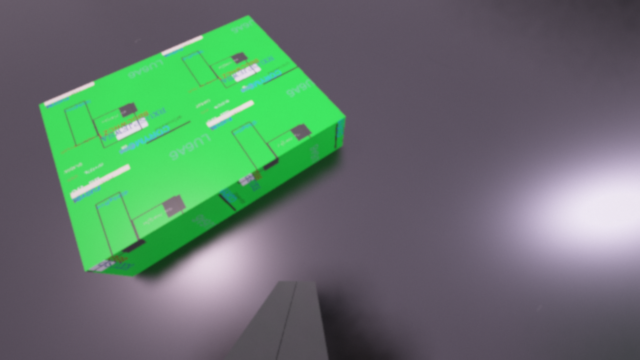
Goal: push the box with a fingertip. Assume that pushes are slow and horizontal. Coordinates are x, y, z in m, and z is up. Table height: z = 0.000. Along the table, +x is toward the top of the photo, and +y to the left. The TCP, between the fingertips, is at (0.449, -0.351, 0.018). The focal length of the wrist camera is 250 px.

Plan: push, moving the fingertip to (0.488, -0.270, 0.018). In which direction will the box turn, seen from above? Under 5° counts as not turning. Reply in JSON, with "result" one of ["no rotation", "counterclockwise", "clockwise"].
{"result": "clockwise"}
